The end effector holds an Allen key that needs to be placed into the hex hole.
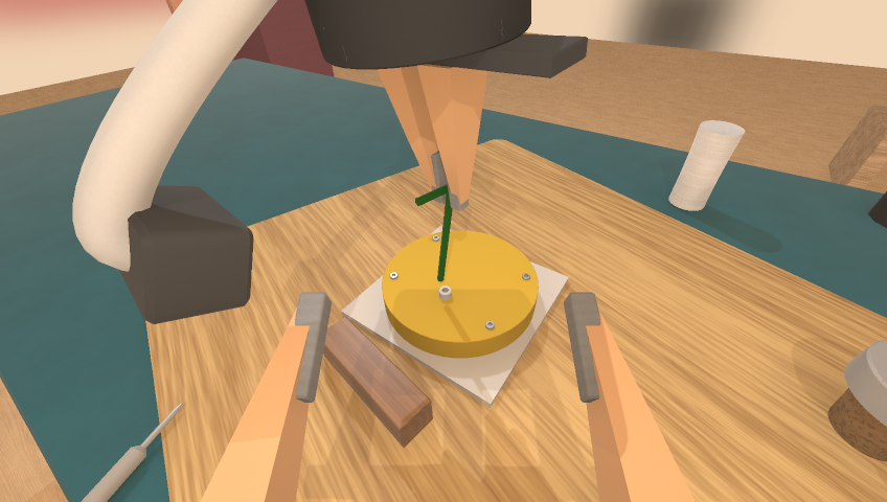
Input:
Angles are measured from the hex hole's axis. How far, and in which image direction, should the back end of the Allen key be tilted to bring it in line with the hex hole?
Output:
7° to the left
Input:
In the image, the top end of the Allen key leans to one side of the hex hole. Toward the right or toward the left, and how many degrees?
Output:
Toward the right, 7°
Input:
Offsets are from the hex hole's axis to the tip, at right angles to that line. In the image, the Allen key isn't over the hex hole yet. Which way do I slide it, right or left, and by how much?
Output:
Right, 3 mm
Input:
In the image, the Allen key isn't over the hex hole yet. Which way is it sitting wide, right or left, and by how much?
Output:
Left, 3 mm
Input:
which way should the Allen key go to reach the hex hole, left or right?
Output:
right
